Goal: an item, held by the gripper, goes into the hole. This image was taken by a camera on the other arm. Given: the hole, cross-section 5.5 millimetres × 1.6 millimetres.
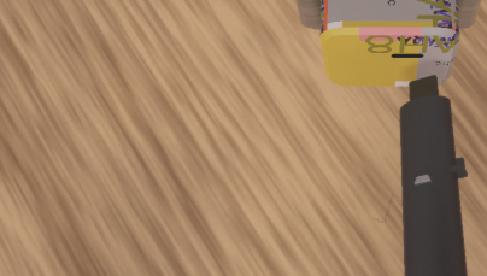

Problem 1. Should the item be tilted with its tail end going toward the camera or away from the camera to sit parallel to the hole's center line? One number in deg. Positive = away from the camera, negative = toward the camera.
15

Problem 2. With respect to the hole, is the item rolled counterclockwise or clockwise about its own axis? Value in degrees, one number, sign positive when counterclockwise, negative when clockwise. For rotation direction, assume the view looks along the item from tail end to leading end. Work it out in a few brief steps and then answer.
Across its leading end, its midline runs from (409, 83) to (437, 75)
Matched to the hole, that would run from (408, 79) to (437, 79)
So it's rolled about 25° counterclockwise
=> 25

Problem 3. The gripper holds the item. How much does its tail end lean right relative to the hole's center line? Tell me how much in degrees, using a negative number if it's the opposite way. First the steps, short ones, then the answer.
Leading end at (423, 79)
30 mm back along its center line: (434, 259)
If it were straight, that would be at (430, 275)
The difference has a component of 3.9 px right
At about 7.43 px/mm, that's 3.9 / 7.43 = 0.5 mm
Its tail end leans asin(0.5 / 30) = 1° that way, so its leading end points left
=> 1

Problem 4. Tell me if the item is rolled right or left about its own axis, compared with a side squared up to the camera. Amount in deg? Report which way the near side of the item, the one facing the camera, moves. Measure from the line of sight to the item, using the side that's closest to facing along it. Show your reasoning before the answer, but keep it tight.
Across its leading end, its midline runs from (409, 83) to (437, 75)
Square to the camera, that would run from (408, 80) to (437, 78)
So it's rolled about 19° left
=> left, 19 deg
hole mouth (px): (407, 55)
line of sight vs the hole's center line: 64 deg
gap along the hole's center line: 4.7 mm
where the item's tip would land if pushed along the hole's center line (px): (422, 53)
